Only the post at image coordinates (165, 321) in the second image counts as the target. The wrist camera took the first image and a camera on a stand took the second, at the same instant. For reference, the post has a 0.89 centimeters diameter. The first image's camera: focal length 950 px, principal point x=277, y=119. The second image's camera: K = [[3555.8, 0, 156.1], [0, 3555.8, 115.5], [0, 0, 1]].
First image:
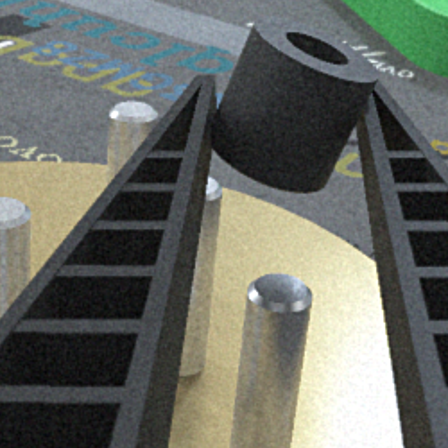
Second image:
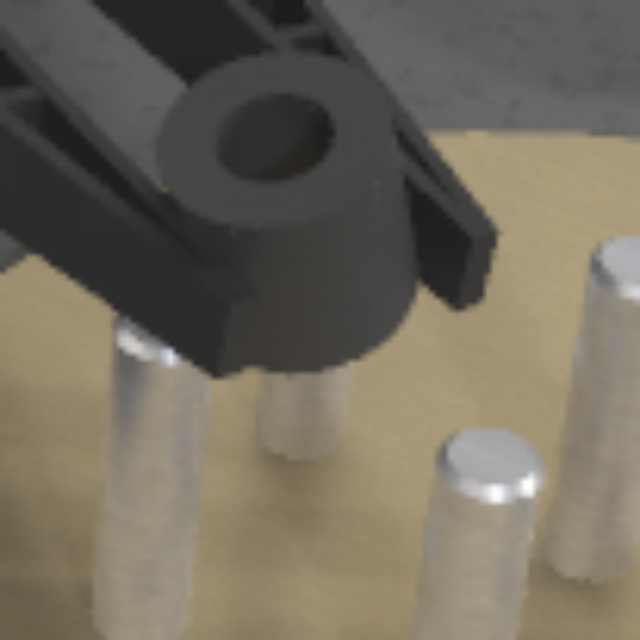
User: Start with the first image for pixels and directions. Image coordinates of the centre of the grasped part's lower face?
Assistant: x=267, y=157
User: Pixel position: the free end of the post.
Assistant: x=280, y=287
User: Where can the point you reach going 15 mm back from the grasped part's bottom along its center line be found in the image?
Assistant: x=308, y=66
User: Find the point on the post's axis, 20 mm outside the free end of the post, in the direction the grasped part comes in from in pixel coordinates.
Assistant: x=298, y=155
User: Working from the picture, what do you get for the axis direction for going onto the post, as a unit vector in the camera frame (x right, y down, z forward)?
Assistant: [-0.11, 0.91, 0.39]
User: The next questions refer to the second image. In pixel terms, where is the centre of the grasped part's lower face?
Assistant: x=305, y=287
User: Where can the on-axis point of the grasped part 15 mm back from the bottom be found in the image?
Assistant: x=279, y=163
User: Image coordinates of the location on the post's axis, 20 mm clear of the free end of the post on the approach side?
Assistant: x=180, y=133
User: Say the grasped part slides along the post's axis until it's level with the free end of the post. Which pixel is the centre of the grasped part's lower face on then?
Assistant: x=292, y=403
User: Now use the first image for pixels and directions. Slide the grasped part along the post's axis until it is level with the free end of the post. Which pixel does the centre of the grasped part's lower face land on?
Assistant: x=258, y=232
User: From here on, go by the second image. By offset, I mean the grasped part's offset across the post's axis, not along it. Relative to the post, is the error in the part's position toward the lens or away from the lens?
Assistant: Toward the lens
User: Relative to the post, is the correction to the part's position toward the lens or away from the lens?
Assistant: Away from the lens
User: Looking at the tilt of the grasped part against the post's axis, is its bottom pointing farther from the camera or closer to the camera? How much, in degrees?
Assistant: farther, 11°
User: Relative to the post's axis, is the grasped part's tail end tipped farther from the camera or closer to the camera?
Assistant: closer
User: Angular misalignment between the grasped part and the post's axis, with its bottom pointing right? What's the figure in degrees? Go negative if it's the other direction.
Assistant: 12
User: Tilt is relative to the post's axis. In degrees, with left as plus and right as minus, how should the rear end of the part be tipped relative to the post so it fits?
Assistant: -12°
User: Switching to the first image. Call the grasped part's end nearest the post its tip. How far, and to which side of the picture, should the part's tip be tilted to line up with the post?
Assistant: 16° to the right
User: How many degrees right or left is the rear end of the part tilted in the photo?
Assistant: 16° right.
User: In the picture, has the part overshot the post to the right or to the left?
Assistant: It has overshot to the left.
